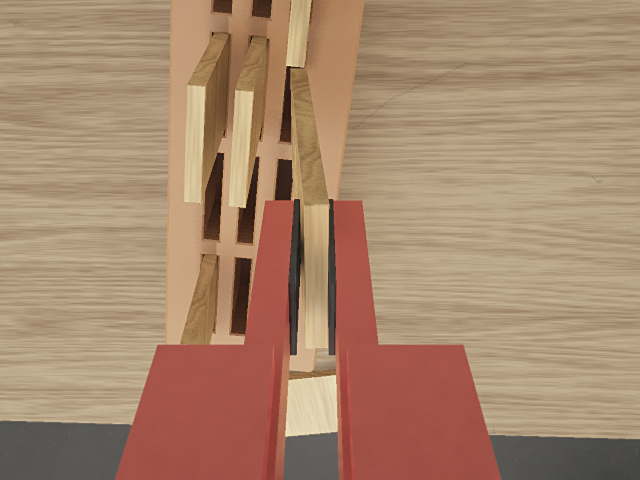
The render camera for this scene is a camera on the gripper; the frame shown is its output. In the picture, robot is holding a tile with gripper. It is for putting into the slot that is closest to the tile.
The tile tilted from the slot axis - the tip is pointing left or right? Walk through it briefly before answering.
Tip at (299, 122)
50 mm back along its center line: (307, 197)
If it were straight, that would be at (294, 196)
The difference has a component of 13.6 px right
At about 4.36 px/mm, that's 13.6 / 4.36 = 3.1 mm
Its rear end leans asin(3.1 / 50) = 4° that way, so its tip points left
=> left
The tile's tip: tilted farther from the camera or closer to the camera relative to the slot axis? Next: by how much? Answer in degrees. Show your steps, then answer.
Tip at (299, 122)
50 mm back along its center line: (307, 197)
If it were straight, that would be at (294, 196)
The difference has a component of 0.4 px farther from the camera
At about 3.96 px/mm, that's 0.4 / 3.96 = 0.1 mm
Its rear end leans asin(0.1 / 50) = 0° that way
=> 0 degrees
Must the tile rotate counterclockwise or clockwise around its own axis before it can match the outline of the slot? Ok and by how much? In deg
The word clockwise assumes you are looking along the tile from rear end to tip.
6 degrees clockwise
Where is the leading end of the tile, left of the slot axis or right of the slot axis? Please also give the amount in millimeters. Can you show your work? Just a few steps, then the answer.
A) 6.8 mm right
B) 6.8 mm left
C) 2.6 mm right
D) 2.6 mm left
Tip at (299, 122), slot at (292, 94)
Gap along the axis ≈ 23.5 mm
Pushed straight in, it lands at (300, 97)
Its miss has a component of 8.4 px right
Scale that way ≈ 3.18 px/mm
Offset = 8.4 / 3.18 = 2.6 mm
=> C
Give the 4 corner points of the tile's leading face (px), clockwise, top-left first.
(290, 68), (306, 68), (307, 173), (292, 173)
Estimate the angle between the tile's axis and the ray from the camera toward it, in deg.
20
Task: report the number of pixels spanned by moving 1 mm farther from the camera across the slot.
3.1
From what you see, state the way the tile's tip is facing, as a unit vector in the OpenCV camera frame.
[-0.06, -0.48, 0.87]
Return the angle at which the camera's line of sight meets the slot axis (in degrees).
17
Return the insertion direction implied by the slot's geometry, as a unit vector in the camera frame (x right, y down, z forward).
[0.00, -0.47, 0.88]
